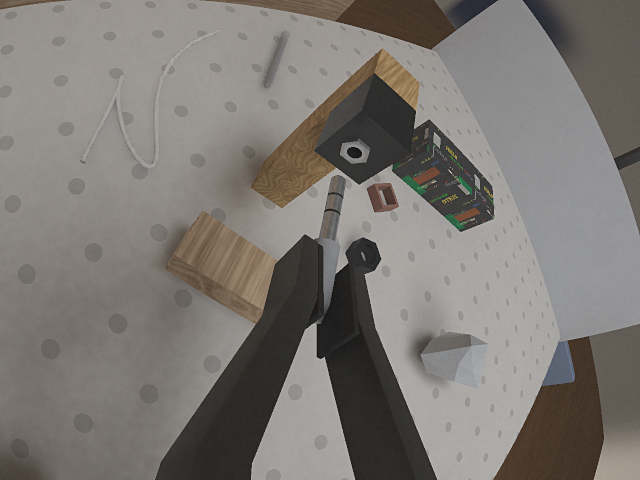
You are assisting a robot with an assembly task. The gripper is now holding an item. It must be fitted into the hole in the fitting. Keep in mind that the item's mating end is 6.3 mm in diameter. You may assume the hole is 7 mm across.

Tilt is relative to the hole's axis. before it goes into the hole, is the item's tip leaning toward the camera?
yes
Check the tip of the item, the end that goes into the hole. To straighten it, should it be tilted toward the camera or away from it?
Away from it
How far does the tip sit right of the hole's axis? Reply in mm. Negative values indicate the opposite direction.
-2.9
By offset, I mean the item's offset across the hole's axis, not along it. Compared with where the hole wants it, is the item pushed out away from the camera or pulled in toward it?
Pulled in
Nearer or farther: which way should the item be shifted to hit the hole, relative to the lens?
Farther
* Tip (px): [338, 178]
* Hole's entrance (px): [354, 152]
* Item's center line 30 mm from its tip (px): [326, 244]
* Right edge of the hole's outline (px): [361, 155]
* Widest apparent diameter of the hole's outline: 16 px
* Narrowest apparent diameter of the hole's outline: 11 px
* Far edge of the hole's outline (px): [352, 158]
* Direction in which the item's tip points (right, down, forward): [0.18, -0.89, 0.41]
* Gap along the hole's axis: 19.0 mm
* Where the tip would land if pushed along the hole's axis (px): [348, 148]
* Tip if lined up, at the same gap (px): [345, 182]
